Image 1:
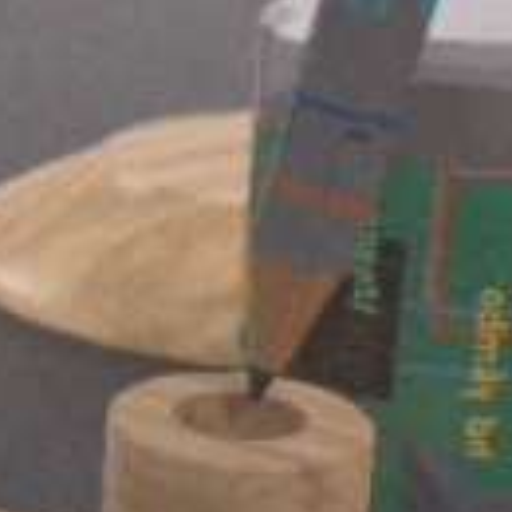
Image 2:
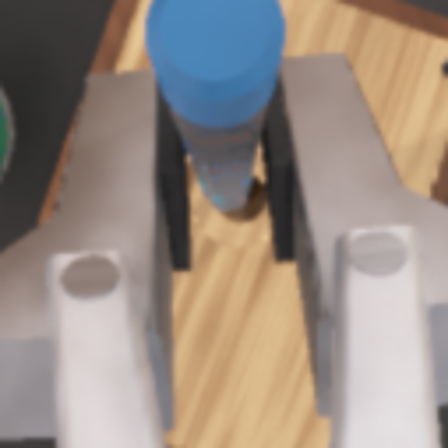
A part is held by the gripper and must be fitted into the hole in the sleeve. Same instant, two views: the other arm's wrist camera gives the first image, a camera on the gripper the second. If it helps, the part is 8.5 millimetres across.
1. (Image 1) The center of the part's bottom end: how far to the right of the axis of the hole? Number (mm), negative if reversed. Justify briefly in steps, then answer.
Leading end at (252, 401), hole at (240, 415)
Gap along the axis ≈ 0.2 mm
Pushed straight in, it lands at (252, 403)
Its miss has a component of 11.3 px right
Scale that way ≈ 13.77 px/mm
Offset = 11.3 / 13.77 = 0.8 mm
=> 0.8
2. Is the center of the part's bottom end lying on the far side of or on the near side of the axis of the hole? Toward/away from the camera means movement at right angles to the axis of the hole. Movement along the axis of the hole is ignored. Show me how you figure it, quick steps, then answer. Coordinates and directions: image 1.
Leading end at (252, 401), hole at (240, 415)
Gap along the axis ≈ 0.2 mm
Pushed straight in, it lands at (252, 403)
Its miss has a component of 12.5 px to the far side
Scale that way ≈ 4.72 px/mm
Offset = 12.5 / 4.72 = 2.6 mm
=> far side
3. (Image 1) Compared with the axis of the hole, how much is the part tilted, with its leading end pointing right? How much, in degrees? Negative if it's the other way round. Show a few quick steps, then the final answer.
Leading end at (252, 401)
20 mm back along its center line: (332, 146)
If it were straight, that would be at (272, 136)
The difference has a component of 60.1 px right
At about 14.23 px/mm, that's 60.1 / 14.23 = 4.2 mm
Its tail end leans asin(4.2 / 20) = 12° that way, so its leading end points left
=> -12
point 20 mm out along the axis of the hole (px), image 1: (260, 146)
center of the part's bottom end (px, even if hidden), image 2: (227, 195)
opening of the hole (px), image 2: (241, 197)
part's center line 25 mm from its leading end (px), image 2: (226, 183)
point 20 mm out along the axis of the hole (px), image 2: (246, 213)
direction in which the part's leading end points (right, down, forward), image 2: [0.06, 0.22, 0.97]
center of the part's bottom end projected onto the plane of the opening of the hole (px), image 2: (227, 194)
